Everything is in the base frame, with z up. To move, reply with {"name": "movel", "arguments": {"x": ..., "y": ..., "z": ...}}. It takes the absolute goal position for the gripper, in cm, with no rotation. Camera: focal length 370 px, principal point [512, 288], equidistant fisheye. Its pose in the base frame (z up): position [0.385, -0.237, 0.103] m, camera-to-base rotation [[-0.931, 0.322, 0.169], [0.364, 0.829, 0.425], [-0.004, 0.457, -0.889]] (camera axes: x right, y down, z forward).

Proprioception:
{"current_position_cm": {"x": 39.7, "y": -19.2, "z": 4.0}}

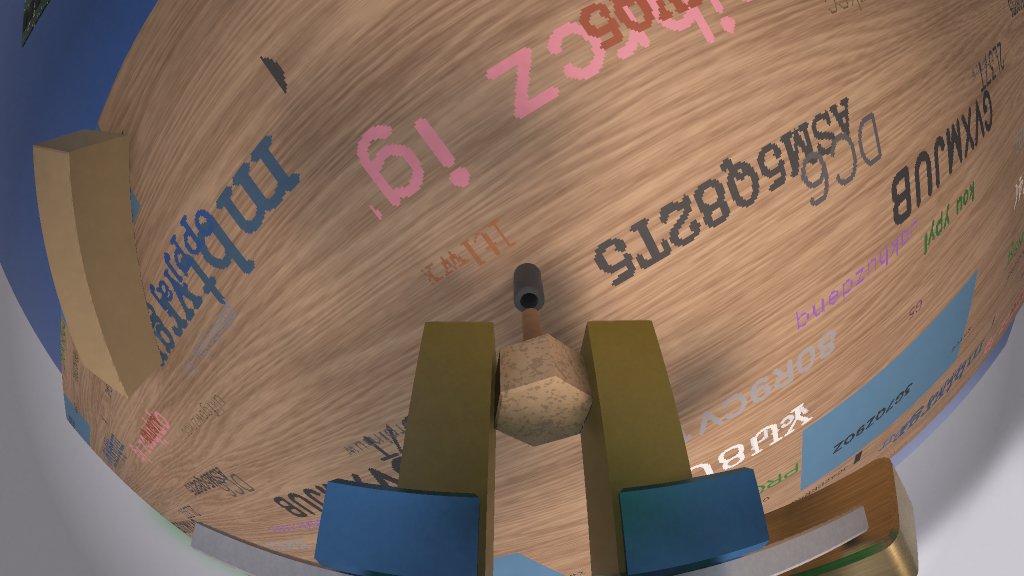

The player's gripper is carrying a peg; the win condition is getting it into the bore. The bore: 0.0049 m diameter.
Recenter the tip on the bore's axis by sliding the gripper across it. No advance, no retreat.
{"name": "movel", "arguments": {"x": 39.7, "y": -19.2, "z": 4.0}}
